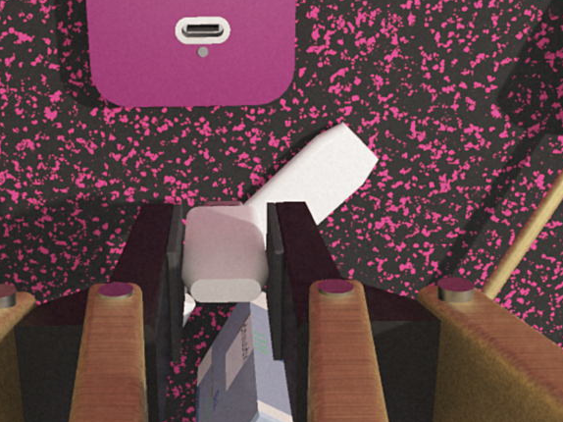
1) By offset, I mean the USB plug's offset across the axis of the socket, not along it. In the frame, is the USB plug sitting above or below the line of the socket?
Below

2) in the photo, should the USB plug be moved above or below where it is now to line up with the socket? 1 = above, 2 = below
1

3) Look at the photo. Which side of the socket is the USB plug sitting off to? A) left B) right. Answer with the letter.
B

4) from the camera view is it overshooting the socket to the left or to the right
to the right
